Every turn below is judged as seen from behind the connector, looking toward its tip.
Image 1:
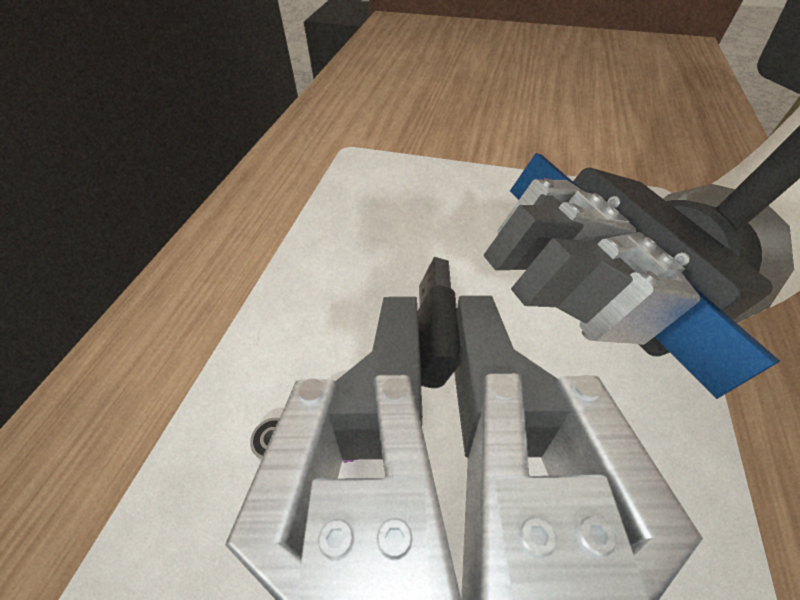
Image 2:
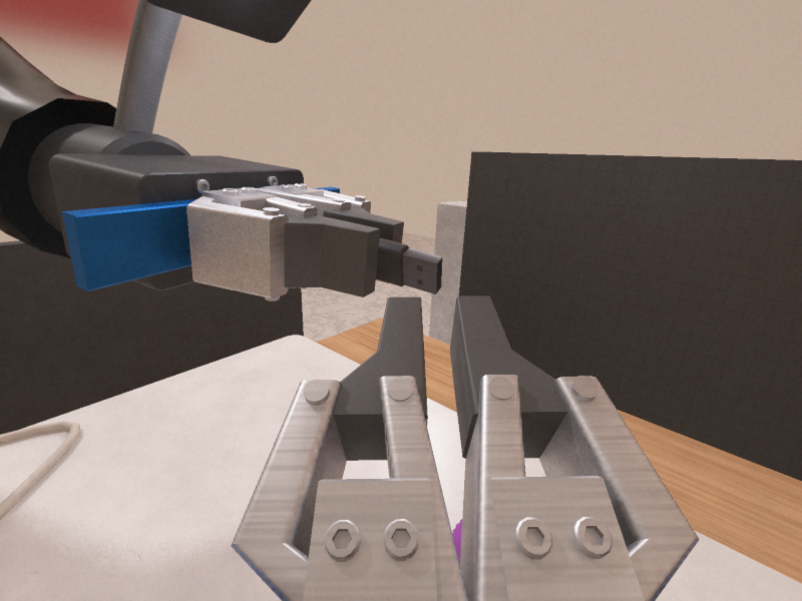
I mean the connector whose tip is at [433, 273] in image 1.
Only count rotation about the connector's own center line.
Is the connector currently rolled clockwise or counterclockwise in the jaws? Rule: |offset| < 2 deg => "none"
clockwise

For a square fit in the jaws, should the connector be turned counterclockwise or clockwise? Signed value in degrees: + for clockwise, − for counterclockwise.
-19
